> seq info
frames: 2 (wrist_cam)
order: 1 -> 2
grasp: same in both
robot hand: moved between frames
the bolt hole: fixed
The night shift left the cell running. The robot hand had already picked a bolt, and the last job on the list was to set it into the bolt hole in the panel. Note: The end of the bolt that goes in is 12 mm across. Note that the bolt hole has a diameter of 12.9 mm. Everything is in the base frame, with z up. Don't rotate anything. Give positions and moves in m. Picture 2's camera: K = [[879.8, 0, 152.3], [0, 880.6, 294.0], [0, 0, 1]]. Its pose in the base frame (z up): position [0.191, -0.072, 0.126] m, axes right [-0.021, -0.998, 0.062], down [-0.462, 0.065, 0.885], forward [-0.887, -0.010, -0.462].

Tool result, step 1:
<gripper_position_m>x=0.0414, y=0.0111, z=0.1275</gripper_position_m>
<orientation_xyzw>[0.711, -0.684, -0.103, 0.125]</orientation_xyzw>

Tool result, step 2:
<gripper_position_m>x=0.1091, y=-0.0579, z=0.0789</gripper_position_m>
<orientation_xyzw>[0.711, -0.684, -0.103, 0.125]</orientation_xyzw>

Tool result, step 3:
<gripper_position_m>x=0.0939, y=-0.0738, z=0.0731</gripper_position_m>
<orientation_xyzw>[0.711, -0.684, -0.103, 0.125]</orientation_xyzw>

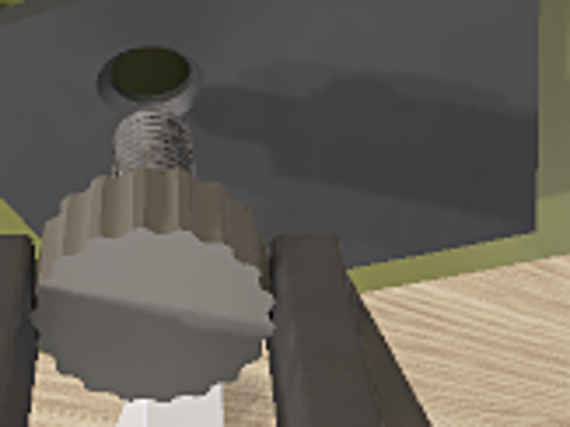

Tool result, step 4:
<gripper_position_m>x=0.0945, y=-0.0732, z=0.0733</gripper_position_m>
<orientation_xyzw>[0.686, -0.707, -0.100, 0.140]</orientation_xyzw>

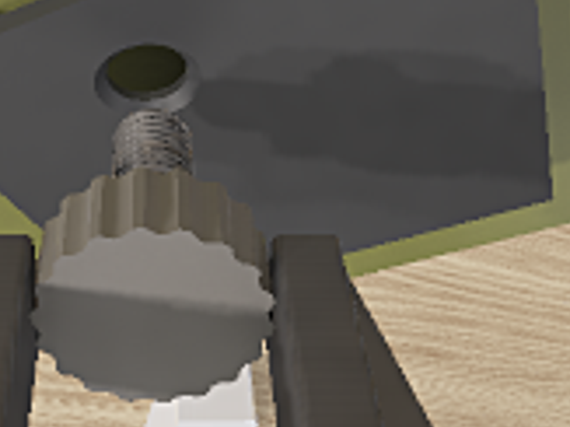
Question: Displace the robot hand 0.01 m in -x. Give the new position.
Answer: x=0.0845, y=-0.0732, z=0.0733
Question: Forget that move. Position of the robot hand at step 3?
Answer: x=0.0939, y=-0.0738, z=0.0731
